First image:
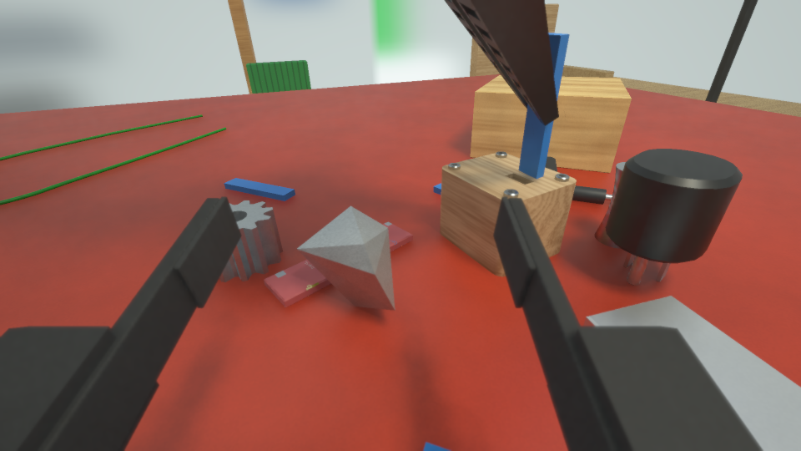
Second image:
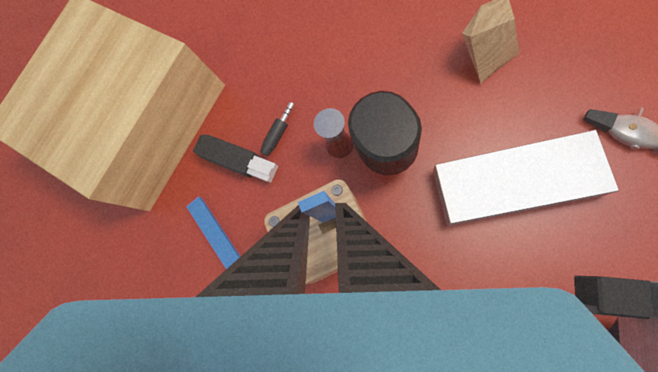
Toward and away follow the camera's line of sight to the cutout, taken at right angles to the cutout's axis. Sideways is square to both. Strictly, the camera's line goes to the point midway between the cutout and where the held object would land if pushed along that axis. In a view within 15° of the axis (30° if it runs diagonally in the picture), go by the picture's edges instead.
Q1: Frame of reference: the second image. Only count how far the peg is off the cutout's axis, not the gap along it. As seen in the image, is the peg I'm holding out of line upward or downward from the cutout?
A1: upward
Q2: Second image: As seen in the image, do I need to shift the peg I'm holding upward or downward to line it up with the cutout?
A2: downward
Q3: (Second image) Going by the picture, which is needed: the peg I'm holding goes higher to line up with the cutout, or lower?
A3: lower
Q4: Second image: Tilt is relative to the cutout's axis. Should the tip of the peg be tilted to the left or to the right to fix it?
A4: The tip should be tilted to the right.
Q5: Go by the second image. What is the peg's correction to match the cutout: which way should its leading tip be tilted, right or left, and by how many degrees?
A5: Right, 3 degrees
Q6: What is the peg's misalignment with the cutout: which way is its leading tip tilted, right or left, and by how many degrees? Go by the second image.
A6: Left, 3 degrees
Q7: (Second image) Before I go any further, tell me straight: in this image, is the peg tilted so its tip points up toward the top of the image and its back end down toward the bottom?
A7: Yes
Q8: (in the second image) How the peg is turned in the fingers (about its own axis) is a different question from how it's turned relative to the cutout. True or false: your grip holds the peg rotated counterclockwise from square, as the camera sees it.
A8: True
